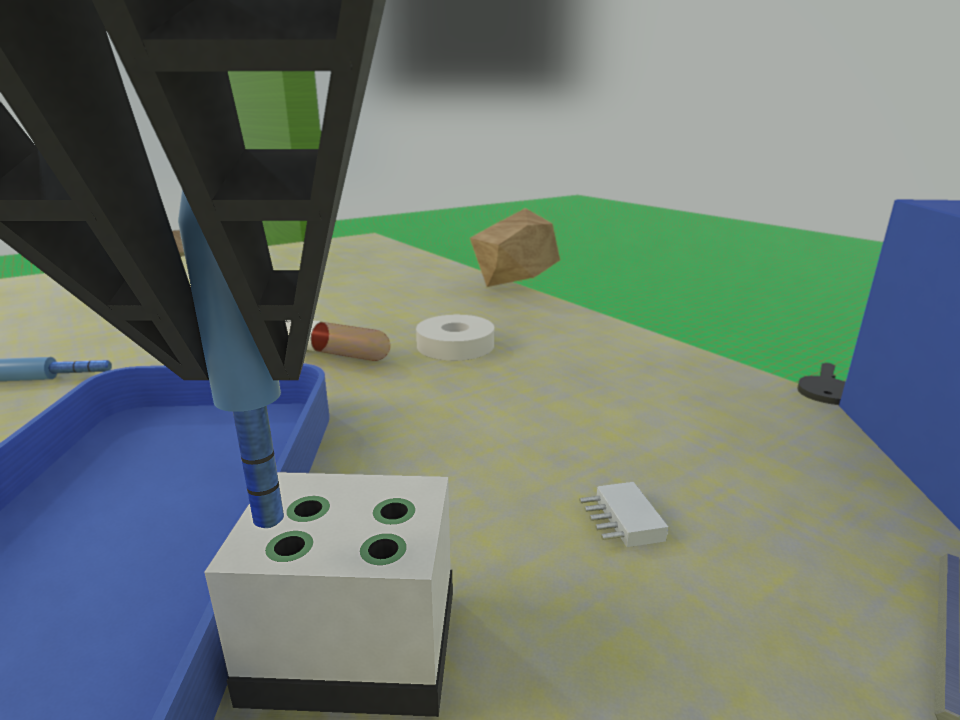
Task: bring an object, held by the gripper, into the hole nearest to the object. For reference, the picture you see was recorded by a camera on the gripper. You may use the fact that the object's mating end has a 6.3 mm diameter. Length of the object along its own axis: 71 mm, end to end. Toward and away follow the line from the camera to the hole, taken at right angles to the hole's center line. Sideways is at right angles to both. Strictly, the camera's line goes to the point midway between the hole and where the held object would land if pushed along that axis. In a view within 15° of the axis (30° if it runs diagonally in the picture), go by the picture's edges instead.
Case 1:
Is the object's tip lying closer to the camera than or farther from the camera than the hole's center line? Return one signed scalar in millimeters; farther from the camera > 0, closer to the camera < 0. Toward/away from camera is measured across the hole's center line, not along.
-2.9
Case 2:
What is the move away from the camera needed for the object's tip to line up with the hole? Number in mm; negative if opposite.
2.9
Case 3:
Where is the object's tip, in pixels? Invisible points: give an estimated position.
[269, 521]
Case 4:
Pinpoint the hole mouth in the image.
[289, 545]
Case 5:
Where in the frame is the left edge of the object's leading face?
[258, 524]
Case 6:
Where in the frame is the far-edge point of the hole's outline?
[287, 536]
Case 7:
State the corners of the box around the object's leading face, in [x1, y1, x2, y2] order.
[258, 515, 280, 528]
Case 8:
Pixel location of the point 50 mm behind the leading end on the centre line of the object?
[230, 298]
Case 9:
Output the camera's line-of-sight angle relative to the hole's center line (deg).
52 deg
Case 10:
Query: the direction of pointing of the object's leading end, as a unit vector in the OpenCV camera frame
[0.00, 0.92, 0.39]
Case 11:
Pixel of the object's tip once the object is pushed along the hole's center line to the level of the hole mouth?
[275, 558]
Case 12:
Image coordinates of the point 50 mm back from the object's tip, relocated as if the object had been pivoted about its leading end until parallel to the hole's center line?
[230, 298]
